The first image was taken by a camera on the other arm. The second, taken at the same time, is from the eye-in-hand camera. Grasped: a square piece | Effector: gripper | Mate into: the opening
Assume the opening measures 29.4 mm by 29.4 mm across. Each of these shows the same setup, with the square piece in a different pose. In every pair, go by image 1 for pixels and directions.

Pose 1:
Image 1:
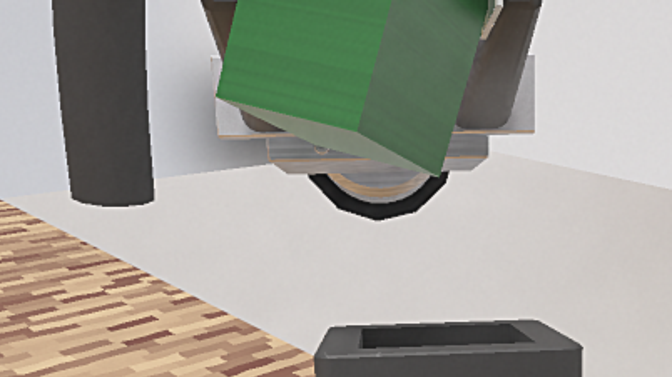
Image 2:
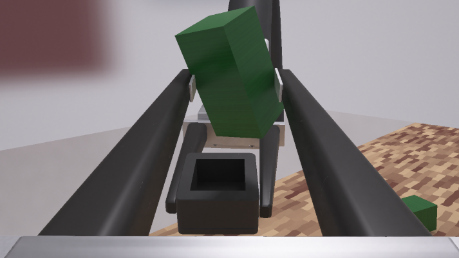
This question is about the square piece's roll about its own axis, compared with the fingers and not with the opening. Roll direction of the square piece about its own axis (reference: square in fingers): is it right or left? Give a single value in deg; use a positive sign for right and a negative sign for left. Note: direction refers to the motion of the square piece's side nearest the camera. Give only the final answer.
-31

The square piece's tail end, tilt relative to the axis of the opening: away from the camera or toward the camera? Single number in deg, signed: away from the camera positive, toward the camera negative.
2

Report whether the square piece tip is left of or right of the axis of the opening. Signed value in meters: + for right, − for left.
-0.0175

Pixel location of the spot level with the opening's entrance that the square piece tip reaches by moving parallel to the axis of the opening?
[344, 337]

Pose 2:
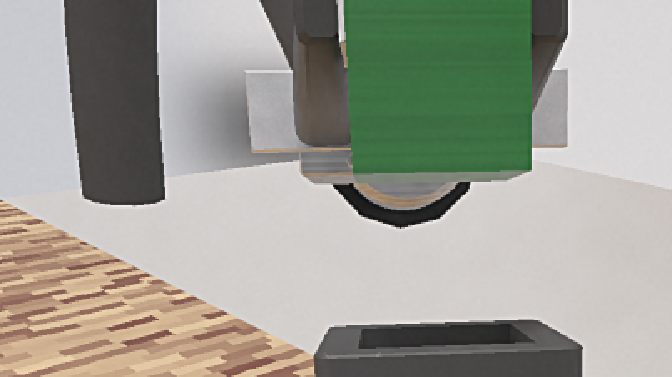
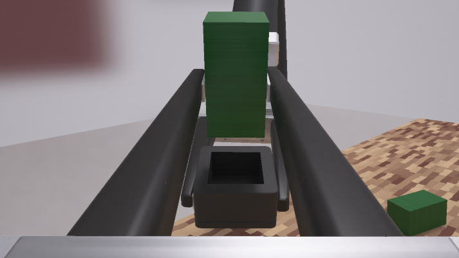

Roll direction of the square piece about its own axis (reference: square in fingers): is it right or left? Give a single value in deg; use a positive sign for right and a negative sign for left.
0

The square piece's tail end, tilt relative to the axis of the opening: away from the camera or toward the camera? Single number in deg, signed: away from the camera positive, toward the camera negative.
0

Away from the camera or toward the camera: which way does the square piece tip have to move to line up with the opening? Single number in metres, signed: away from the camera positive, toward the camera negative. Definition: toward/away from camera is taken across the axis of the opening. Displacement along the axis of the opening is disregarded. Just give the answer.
0.0000

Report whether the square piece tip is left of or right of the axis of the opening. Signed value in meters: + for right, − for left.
0.0000

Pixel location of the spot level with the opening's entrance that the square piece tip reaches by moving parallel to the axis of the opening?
[441, 334]
